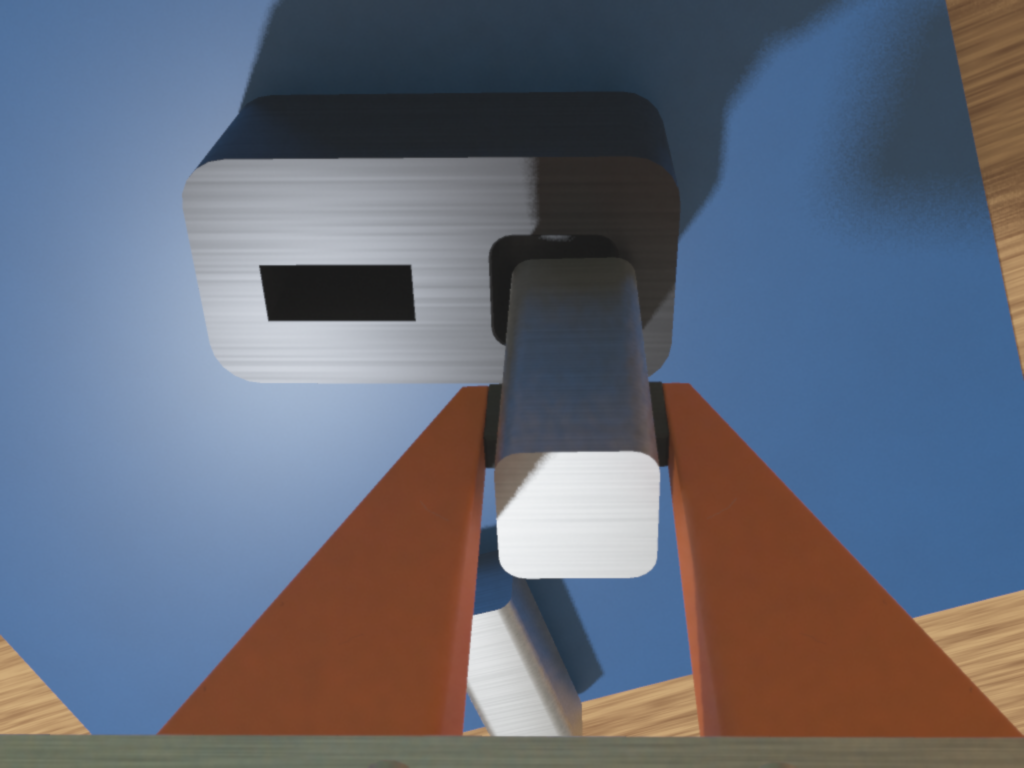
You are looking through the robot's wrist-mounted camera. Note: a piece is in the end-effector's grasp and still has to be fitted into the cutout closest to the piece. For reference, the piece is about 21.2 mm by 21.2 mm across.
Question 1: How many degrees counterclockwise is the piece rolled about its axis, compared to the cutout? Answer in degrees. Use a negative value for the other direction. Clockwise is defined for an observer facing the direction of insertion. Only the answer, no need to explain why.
1

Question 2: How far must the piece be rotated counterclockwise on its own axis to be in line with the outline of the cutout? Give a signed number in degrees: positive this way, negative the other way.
-1

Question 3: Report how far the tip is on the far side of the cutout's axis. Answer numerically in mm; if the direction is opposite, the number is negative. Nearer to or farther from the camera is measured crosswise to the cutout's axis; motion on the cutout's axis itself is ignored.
2

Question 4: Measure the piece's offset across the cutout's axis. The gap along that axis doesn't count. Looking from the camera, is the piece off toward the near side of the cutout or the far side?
Far side

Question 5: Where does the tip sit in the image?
(574, 313)

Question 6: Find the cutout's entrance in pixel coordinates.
(553, 293)

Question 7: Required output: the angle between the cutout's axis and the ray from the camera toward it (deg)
28°

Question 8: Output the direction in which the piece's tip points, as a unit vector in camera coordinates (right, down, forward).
[0.04, -0.54, 0.84]

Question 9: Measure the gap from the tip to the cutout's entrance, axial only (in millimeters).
3 mm

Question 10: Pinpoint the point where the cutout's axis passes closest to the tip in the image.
(553, 301)

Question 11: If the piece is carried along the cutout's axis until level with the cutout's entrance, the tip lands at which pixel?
(573, 304)

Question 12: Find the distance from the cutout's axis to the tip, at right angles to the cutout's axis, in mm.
4 mm
